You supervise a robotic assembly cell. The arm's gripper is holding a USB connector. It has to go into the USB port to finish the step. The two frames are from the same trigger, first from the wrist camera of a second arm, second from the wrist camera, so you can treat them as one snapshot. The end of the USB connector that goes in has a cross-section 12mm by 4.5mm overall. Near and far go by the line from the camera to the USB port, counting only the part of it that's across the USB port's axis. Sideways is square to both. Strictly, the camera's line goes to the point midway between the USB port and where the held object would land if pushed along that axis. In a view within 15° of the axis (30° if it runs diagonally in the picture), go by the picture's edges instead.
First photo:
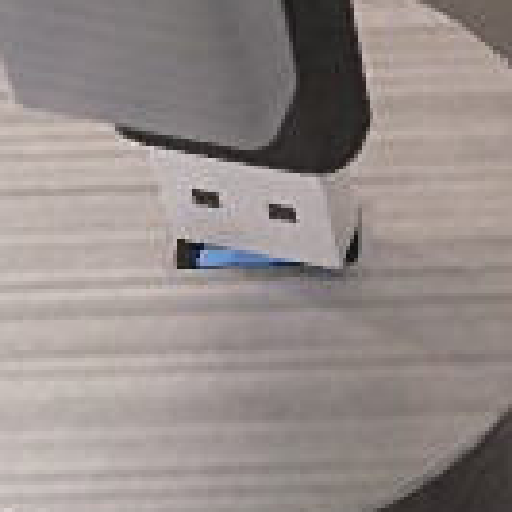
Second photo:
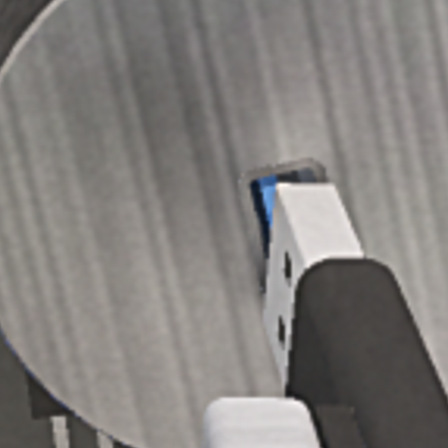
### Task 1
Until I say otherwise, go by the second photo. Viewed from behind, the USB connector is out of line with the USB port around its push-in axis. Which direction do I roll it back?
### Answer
Counterclockwise
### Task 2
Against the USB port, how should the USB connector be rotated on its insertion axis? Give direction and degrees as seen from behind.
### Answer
Anticlockwise 16°
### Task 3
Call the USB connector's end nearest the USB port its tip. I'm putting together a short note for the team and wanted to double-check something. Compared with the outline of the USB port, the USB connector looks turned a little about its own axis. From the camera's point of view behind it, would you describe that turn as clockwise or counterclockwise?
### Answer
Clockwise
